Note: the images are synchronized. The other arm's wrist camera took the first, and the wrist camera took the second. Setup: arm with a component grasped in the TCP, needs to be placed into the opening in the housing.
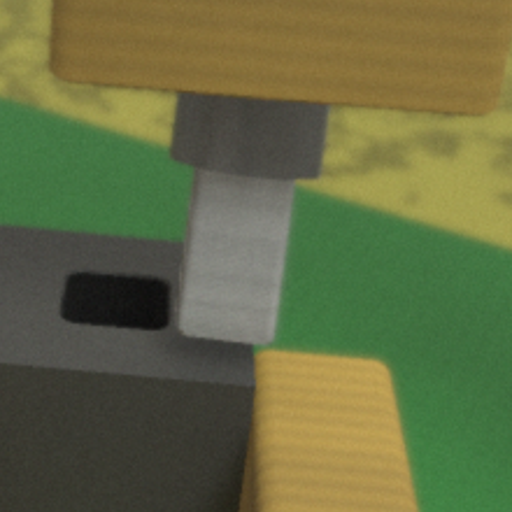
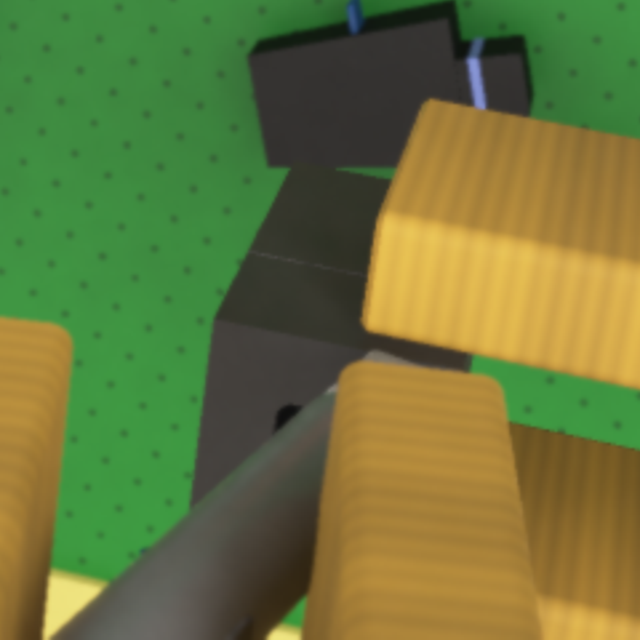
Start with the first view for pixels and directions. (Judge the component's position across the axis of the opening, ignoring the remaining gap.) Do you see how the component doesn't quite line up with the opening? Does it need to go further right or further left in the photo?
It needs to go further left.
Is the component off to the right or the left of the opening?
It's off to the right.
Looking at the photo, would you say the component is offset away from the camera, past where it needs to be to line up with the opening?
No
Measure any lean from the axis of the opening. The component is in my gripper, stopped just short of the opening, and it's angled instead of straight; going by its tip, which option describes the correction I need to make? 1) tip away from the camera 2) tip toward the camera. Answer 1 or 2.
1
